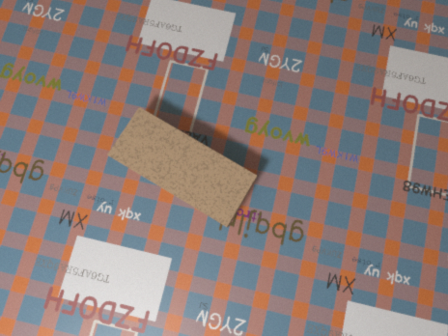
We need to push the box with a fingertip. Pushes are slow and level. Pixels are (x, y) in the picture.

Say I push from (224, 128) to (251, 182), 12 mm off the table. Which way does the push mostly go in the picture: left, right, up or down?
down

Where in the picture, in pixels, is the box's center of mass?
(183, 167)

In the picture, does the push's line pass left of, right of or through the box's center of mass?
Right of it

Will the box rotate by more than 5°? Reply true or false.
true
